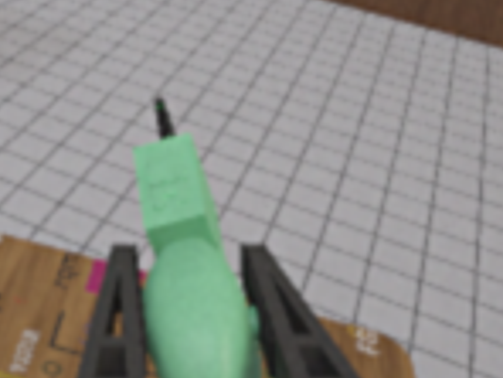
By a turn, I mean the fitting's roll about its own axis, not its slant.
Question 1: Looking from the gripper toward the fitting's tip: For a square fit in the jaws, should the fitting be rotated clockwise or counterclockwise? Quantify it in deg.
clockwise, 17°

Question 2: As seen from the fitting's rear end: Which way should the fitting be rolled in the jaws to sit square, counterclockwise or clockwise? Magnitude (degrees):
clockwise, 17°

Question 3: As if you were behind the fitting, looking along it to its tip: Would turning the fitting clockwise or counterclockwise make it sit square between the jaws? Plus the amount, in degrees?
clockwise, 17°
